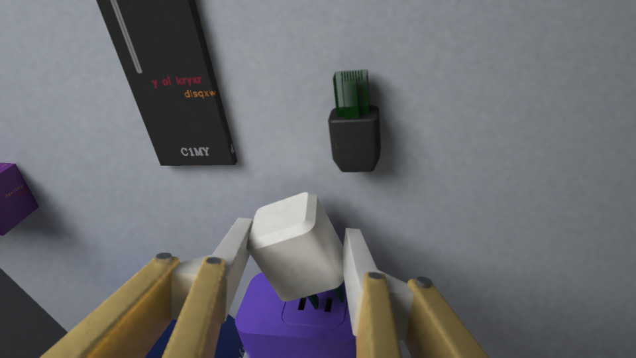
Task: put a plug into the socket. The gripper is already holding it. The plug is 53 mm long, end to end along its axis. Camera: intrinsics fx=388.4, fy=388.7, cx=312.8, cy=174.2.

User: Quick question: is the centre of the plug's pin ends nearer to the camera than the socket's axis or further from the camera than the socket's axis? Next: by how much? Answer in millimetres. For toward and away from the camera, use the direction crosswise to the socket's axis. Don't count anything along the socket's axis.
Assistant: Nearer, 2.8 mm

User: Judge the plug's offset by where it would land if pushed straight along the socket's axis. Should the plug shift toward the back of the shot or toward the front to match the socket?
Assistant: Toward the back

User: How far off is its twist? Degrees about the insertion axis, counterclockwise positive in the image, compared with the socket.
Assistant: +9

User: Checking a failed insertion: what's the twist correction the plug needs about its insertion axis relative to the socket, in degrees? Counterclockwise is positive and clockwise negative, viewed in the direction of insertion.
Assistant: -9°

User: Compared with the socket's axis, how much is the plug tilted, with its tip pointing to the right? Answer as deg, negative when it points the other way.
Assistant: 15

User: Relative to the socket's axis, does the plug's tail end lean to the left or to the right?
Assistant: Left

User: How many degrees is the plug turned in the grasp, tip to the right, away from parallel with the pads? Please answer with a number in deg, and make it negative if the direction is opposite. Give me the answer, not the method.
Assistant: 29

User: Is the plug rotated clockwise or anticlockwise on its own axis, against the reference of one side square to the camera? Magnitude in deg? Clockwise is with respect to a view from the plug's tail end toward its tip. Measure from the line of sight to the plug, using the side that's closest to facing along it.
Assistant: Clockwise, 24°

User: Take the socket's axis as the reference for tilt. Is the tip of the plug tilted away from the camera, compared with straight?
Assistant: No

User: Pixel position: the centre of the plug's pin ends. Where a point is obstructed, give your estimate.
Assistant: [330, 301]

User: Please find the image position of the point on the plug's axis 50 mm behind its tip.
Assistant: [282, 219]

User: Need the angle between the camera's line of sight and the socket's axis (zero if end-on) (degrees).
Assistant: 40°

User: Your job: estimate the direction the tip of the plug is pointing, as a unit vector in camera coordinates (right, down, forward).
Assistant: [0.40, 0.80, 0.45]

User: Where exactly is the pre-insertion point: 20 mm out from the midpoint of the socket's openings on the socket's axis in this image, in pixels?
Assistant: [309, 274]

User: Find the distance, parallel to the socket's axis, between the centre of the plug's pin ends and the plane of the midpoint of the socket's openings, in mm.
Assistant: 3.4 mm

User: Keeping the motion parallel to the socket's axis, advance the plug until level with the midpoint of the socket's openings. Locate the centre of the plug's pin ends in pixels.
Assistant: [330, 306]

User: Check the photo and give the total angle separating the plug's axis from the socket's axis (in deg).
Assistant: 16°
